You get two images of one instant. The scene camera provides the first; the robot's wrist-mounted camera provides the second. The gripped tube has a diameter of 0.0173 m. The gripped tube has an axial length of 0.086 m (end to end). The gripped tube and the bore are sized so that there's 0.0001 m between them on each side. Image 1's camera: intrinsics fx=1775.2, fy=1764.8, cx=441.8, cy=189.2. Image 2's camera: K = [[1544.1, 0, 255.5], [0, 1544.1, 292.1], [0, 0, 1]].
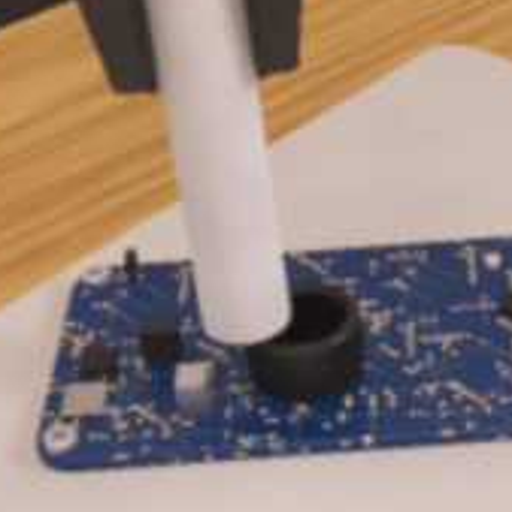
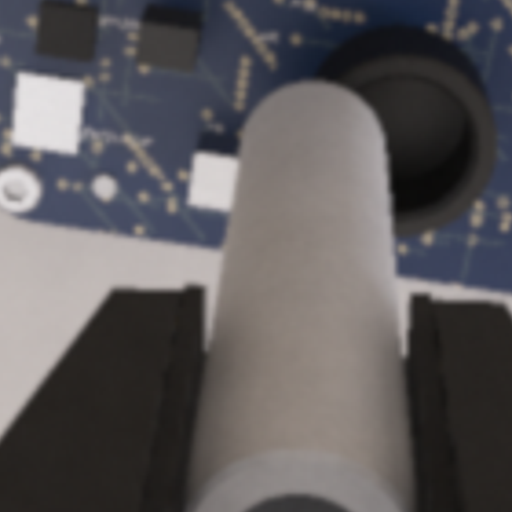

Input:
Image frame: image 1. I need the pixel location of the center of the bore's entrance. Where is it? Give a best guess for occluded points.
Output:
(300, 315)

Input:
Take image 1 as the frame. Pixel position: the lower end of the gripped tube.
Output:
(246, 317)

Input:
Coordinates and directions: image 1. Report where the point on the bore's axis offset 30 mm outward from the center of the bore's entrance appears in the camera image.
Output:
(283, 191)

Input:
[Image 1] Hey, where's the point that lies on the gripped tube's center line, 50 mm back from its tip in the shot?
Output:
(211, 99)

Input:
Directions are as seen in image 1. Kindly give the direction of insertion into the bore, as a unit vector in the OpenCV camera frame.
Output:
[0.07, 0.83, 0.55]

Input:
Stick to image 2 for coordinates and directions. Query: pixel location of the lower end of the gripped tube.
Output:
(312, 151)

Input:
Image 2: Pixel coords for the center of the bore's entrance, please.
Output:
(400, 149)

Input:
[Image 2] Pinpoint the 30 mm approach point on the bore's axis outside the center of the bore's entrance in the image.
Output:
(411, 252)

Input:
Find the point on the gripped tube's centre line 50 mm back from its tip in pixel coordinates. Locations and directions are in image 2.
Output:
(305, 335)

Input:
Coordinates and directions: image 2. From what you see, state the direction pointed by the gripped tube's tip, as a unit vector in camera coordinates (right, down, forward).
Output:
[0.04, -0.42, 0.91]

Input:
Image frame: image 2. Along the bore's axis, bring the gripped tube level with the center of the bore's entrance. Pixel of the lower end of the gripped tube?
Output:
(312, 146)

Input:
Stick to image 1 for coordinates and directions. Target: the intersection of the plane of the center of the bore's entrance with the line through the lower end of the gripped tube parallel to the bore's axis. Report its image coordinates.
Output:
(247, 323)

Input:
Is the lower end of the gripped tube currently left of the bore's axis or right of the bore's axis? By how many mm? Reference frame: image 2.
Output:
left, 10.6 mm

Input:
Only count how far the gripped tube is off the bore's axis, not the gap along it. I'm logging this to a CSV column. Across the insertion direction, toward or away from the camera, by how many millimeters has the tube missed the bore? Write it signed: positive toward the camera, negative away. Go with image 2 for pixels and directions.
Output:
0.9

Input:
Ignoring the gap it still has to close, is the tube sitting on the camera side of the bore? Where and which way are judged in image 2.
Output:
Yes

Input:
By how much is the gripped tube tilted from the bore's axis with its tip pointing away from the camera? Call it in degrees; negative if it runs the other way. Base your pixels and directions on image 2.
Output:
1
